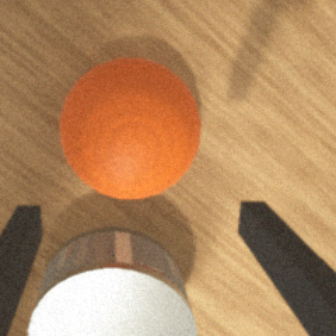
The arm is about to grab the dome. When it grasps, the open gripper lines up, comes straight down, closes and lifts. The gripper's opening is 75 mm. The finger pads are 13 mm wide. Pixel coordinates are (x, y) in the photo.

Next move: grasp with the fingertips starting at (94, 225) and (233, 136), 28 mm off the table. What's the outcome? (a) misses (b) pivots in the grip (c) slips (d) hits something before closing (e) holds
c
